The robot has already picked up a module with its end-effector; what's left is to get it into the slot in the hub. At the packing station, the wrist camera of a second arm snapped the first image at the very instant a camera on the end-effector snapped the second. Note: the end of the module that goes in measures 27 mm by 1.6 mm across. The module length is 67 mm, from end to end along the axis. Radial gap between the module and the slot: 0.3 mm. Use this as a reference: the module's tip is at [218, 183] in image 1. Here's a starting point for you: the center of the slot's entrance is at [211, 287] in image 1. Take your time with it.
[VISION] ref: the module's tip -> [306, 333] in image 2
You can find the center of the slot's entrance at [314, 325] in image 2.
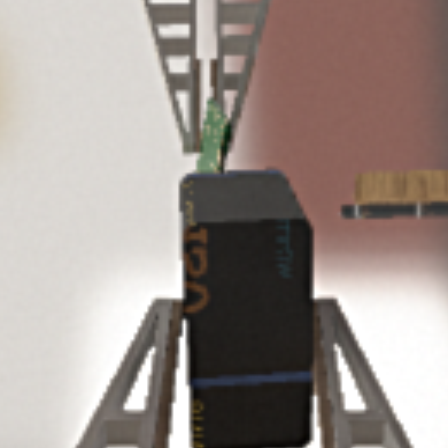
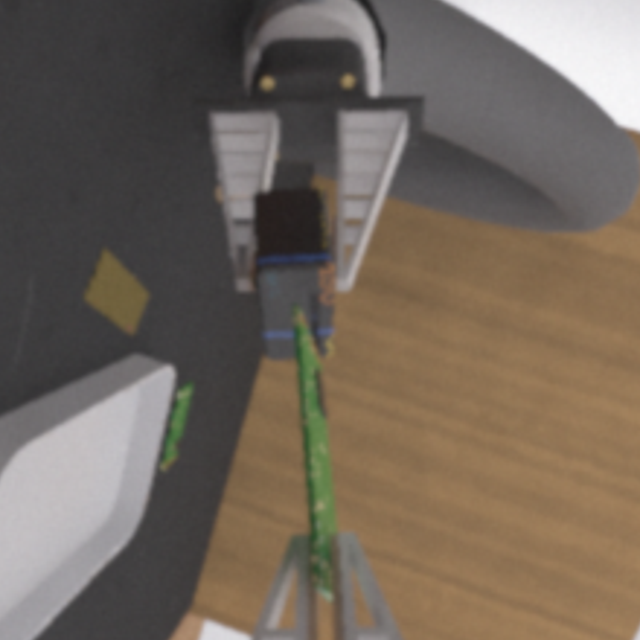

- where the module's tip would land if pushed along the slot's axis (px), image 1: [223, 205]
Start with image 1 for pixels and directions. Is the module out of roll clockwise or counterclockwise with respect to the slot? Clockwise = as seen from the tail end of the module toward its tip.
counterclockwise
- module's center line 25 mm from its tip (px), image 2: [314, 420]
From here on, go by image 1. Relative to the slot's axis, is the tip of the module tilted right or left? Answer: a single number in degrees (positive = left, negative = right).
-2
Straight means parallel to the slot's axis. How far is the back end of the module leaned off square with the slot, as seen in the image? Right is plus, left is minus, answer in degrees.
-2°
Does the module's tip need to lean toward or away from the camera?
It needs to lean away from the camera.
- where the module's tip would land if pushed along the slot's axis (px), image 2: [303, 286]
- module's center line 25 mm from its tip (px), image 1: [211, 164]
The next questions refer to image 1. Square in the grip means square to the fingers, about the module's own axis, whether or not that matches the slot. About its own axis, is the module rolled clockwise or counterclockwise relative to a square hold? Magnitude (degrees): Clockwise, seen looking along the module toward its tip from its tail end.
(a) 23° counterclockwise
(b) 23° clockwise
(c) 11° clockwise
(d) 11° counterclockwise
d
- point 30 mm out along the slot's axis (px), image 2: [321, 412]
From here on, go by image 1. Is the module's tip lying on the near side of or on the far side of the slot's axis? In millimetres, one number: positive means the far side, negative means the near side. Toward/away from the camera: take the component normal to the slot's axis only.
-16.7
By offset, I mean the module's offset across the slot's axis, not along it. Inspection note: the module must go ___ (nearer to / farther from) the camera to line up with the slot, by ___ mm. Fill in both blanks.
Farther from, 16.7 mm
